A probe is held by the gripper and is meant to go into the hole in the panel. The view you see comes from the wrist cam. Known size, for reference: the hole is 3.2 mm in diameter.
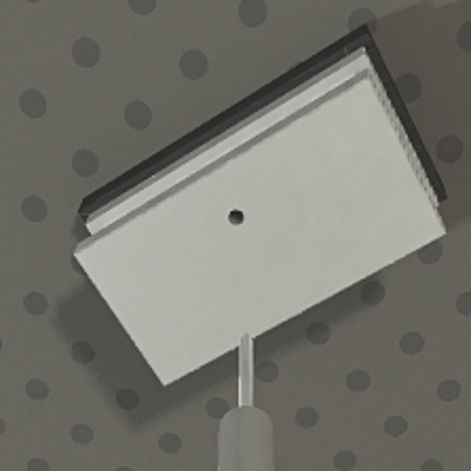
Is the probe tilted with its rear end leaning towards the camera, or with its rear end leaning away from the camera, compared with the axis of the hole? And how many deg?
away, 3°
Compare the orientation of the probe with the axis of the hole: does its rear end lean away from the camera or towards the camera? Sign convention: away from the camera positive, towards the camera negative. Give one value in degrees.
3
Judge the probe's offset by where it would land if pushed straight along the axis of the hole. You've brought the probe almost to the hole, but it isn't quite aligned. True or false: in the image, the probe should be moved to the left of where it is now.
True
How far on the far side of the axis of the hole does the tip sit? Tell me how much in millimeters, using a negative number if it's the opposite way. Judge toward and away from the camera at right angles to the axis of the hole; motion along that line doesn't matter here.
-8.5
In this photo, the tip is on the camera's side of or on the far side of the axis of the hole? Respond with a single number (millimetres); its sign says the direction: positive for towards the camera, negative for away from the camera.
8.5
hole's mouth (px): [236, 217]
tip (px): [246, 333]
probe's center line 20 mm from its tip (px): [246, 401]
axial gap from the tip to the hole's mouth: 73.3 mm
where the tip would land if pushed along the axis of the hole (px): [258, 177]
